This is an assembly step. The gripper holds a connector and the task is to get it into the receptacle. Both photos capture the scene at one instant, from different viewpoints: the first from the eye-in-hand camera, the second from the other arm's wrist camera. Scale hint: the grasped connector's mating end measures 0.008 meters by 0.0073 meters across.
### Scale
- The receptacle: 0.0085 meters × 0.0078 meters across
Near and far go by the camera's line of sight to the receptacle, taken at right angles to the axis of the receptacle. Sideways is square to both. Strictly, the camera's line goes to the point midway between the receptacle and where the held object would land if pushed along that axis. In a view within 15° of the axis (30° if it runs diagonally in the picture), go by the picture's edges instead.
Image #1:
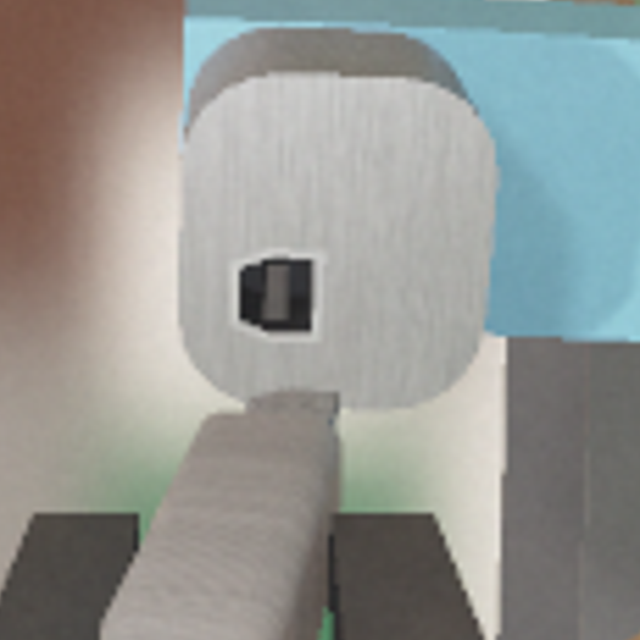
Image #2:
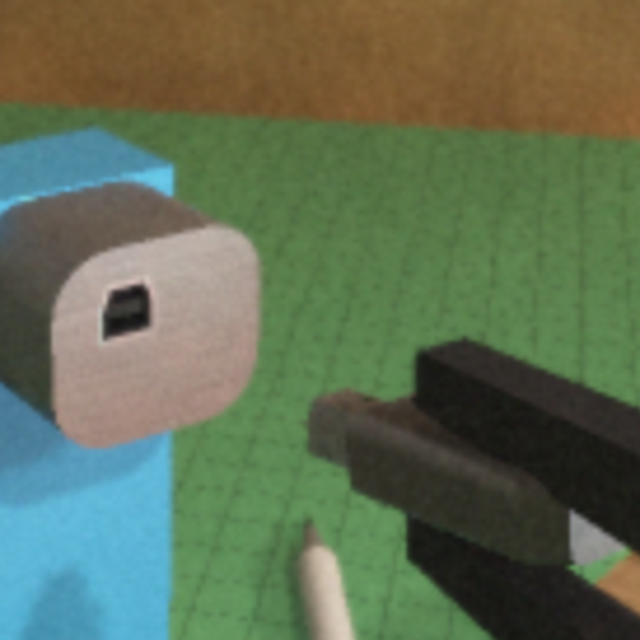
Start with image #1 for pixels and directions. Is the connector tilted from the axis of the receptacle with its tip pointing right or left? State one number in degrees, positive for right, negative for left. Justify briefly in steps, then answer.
Tip at [293, 432]
30 mm back along its center line: [225, 614]
If it were straight, that would be at [307, 619]
The difference has a component of 81.1 px left
At about 15.19 px/mm, that's 81.1 / 15.19 = 5.3 mm
Its rear end leans asin(5.3 / 30) = 10° that way, so its tip points right
=> +10

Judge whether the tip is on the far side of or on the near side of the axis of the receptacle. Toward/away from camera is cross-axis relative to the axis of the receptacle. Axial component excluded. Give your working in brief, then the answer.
Image #1: tip at [293, 432], receptacle at [276, 295]
Image #2: tip at [330, 419], receptacle at [127, 310]
Let g be the gap along the axis, d the offset away from image #1's camera, and s the offset to the right in image #1
s ≈ 0.6 mm
In image #1 it looks 11.3 mm out along the axis: 0.34 g + 0.94 d = 11.3
In image #2 it looks 29.7 mm out along the axis: 0.62 g - 0.54 d + 0.57 s = 29.7
Solving: g = 44.0 mm, d = -3.9 mm
=> near side

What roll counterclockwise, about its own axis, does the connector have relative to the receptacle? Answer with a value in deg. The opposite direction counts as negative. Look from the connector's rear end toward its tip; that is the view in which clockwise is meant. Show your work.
Across its tip, its midline runs from [248, 429] to [337, 436]
Matched to the receptacle, that would run from [248, 428] to [337, 437]
So it's rolled about 2° counterclockwise
=> +2

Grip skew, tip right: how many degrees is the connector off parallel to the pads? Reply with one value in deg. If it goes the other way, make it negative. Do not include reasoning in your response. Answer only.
+10

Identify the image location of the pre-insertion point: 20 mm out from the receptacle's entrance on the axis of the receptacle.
[281, 366]

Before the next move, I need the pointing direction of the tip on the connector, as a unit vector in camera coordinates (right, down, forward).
[0.18, -0.44, 0.88]

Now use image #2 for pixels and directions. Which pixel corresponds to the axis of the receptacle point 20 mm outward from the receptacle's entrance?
[202, 358]

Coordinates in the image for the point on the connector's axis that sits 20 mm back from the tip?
[433, 456]

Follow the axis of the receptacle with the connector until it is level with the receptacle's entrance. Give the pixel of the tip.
[150, 305]

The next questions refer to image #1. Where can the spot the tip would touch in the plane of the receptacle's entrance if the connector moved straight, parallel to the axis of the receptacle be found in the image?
[279, 260]

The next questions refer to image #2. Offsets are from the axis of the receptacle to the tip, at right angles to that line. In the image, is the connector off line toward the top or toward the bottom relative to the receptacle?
Toward the top

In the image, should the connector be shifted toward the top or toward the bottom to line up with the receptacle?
Toward the bottom
